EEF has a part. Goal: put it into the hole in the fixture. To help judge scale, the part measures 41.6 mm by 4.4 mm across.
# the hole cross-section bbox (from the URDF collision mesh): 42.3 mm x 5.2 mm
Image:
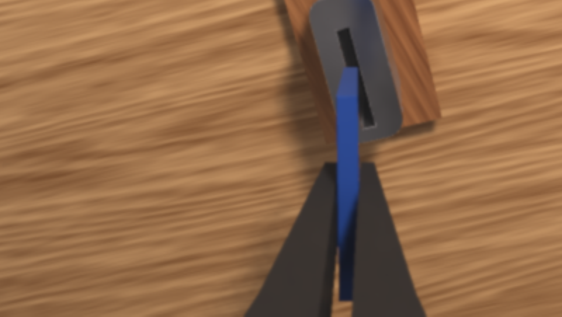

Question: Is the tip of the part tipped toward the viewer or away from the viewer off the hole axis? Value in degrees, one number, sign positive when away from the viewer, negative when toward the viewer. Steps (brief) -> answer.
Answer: Tip at [351, 130]
50 mm back along its center line: [349, 163]
If it were straight, that would be at [344, 219]
The difference has a component of 51.4 px toward the viewer
At about 3.52 px/mm, that's 51.4 / 3.52 = 14.6 mm
Its tail end leans asin(14.6 / 50) = 17° that way, so its tip points away from the viewer
Final answer: 17
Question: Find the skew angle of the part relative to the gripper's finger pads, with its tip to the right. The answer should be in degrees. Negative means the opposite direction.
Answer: -2
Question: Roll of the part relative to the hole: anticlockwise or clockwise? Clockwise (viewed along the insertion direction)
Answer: Clockwise
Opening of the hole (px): [356, 79]
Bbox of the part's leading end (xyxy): [343, 67, 359, 195]
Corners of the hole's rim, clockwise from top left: [336, 31], [349, 28], [375, 126], [362, 128]
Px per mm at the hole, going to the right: 2.5
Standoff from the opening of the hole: 45.4 mm
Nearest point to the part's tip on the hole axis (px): [351, 131]
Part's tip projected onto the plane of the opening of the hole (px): [355, 78]
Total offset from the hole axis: 0.3 mm
